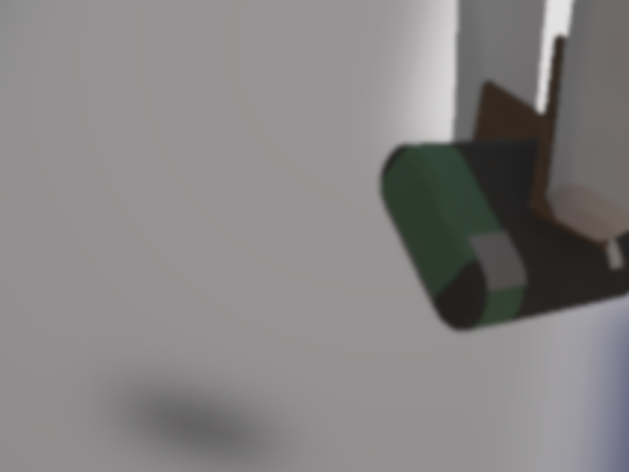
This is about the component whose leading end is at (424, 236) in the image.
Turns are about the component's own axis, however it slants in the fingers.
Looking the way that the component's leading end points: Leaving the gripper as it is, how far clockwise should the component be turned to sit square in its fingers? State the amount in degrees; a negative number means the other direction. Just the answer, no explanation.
-17
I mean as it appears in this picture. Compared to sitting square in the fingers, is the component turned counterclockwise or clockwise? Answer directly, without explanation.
counterclockwise
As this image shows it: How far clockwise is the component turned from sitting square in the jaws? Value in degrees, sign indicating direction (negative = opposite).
-17
